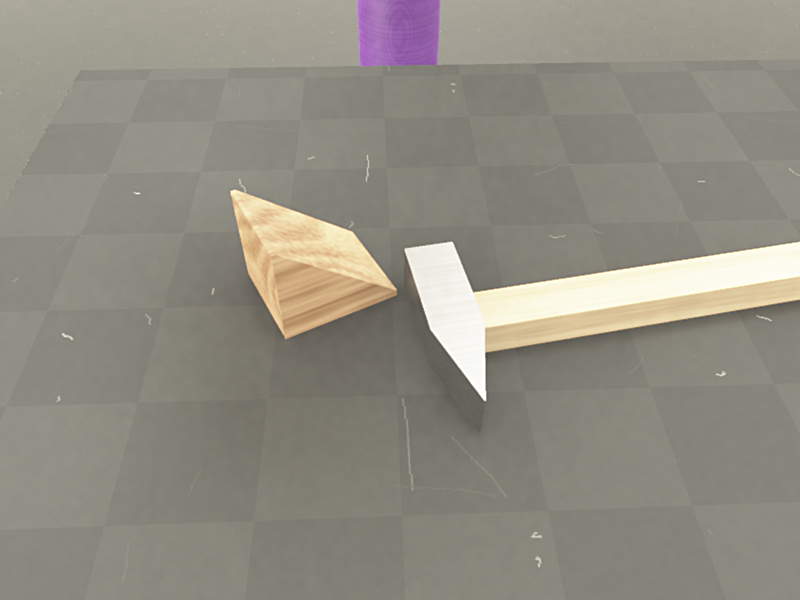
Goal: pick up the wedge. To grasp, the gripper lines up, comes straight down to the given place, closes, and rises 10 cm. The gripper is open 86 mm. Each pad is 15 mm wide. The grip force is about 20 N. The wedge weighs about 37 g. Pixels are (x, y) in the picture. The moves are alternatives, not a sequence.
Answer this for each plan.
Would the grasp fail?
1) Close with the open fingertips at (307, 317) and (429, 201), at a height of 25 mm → Yes
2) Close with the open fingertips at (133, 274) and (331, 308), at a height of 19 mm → Yes
